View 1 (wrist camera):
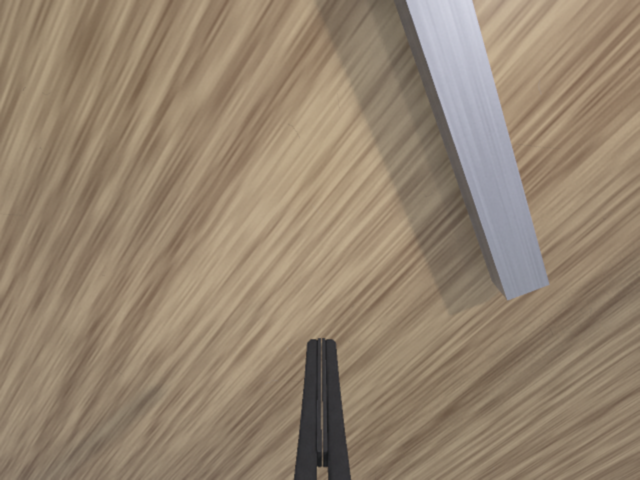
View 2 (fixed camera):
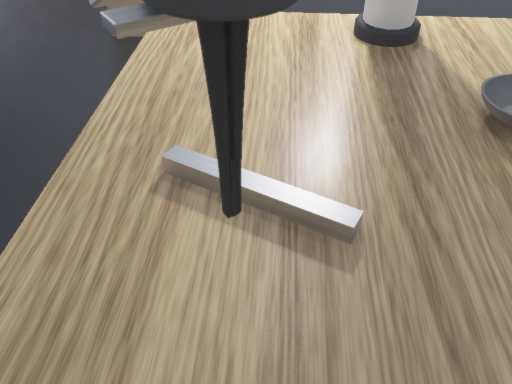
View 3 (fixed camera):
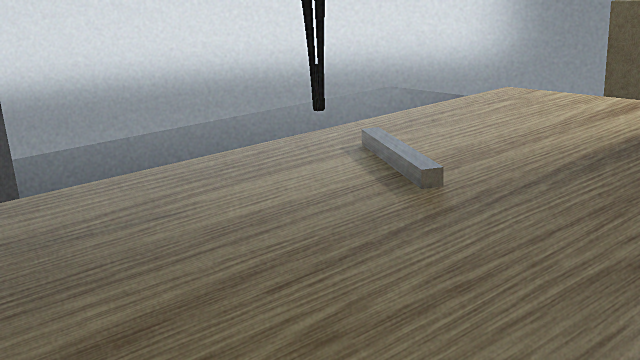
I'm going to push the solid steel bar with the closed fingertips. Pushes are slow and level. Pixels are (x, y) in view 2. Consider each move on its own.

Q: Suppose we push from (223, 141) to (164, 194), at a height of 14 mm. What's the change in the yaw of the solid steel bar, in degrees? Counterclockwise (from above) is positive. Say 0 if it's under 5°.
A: 32

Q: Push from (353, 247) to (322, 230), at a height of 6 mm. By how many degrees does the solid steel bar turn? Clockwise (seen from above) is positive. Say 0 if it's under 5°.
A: 0

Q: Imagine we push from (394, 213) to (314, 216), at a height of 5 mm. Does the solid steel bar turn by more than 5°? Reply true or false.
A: true

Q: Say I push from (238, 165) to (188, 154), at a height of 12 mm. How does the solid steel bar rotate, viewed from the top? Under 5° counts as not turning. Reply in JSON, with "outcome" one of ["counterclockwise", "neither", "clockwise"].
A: {"outcome": "neither"}

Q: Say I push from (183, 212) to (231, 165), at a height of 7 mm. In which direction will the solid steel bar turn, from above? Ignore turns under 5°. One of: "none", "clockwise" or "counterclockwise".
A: clockwise

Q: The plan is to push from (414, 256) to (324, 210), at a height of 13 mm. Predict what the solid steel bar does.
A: It slides along with almost no turn.

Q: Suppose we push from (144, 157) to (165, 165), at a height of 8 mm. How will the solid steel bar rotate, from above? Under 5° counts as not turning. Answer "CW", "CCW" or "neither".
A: neither
